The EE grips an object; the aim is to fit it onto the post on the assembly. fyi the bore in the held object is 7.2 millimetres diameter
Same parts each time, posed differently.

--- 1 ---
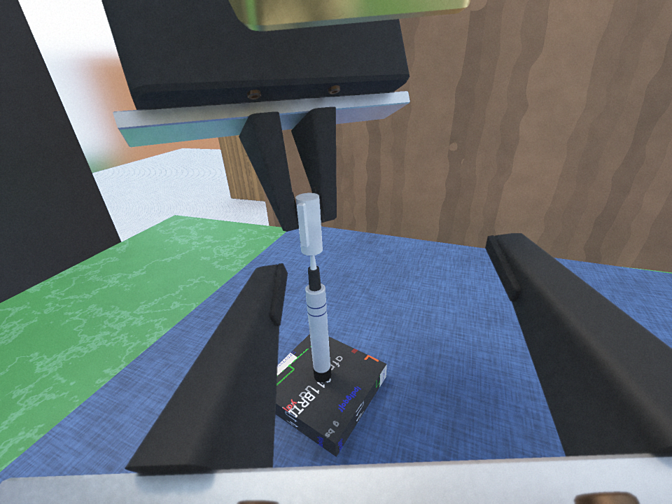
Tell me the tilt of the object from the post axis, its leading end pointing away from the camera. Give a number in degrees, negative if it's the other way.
0

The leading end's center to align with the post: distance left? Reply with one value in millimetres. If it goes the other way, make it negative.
0.0

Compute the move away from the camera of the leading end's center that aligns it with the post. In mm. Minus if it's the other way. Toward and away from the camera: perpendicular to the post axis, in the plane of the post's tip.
0.0

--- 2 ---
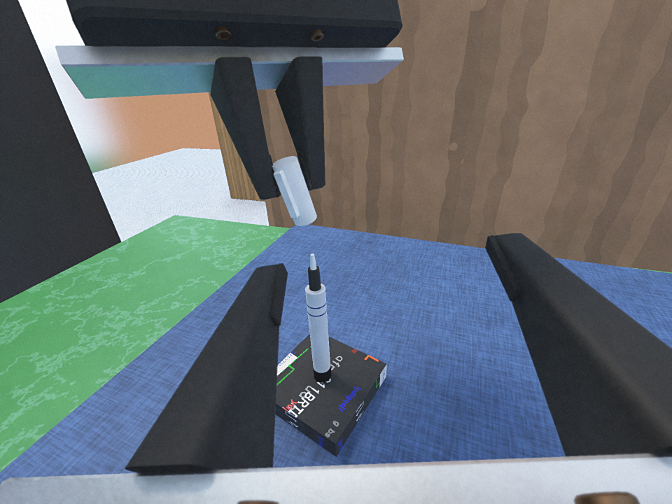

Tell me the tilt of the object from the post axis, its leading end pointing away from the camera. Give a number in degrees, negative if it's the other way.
6

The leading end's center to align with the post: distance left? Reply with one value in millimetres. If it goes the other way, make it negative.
-1.6

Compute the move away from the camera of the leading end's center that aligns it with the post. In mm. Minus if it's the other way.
4.1

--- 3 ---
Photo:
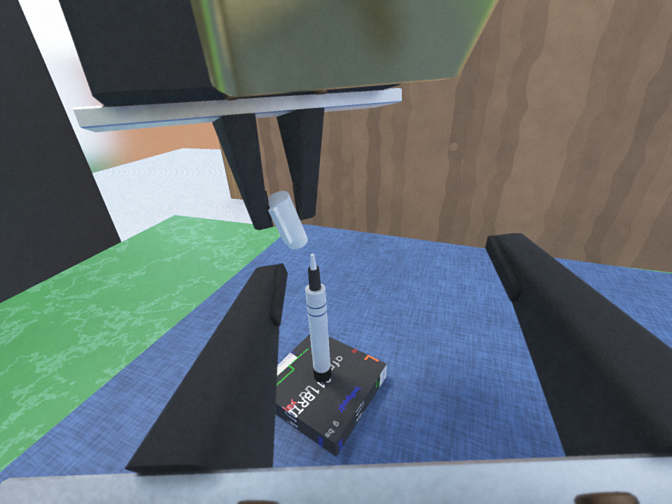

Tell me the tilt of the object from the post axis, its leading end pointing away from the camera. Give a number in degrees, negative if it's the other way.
12

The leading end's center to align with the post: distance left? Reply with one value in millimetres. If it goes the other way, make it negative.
-6.6

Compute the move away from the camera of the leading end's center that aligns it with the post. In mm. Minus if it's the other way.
-7.3
